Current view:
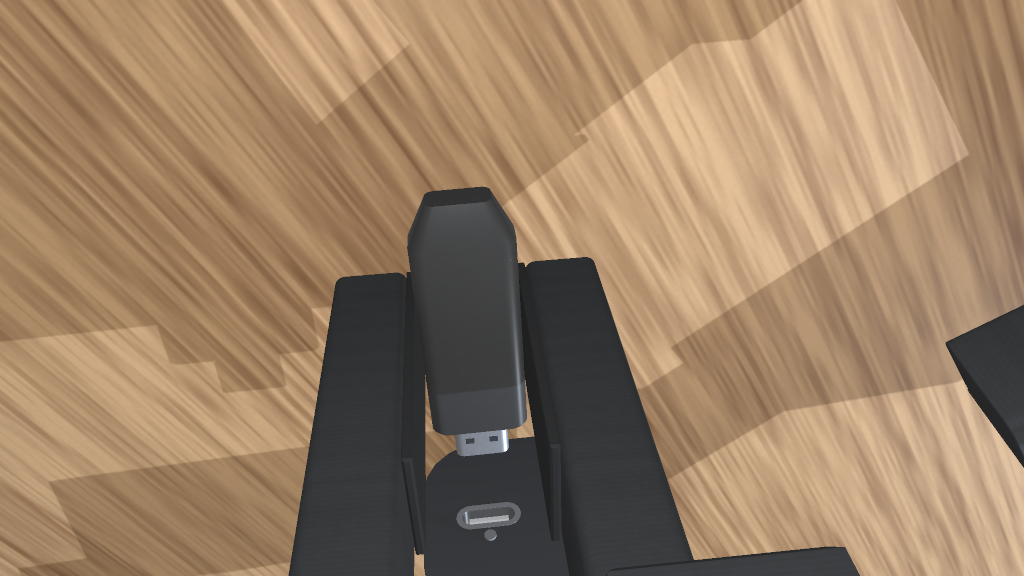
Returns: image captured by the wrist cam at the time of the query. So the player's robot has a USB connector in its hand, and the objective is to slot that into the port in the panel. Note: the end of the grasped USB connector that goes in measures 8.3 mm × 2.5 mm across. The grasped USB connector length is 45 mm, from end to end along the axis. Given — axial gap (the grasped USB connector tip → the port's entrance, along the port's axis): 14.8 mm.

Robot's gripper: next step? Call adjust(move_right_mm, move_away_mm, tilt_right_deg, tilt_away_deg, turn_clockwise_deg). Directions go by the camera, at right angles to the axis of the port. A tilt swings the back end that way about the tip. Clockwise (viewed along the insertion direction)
adjust(-0.1, -0.2, 0, 0, 0)
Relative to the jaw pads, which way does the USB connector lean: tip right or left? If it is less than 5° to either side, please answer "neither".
neither
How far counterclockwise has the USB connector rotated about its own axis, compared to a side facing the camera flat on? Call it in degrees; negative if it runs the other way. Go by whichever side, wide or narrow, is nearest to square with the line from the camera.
-1
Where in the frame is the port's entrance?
(488, 515)
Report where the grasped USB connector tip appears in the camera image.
(482, 449)
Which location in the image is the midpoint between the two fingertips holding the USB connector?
(469, 310)
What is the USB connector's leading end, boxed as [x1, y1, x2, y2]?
[457, 442, 508, 457]
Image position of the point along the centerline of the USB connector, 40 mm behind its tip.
(460, 228)
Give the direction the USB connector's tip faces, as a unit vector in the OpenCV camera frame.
[0.06, 0.84, 0.54]
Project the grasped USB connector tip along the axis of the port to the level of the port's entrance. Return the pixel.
(489, 514)
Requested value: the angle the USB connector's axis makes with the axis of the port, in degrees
0°
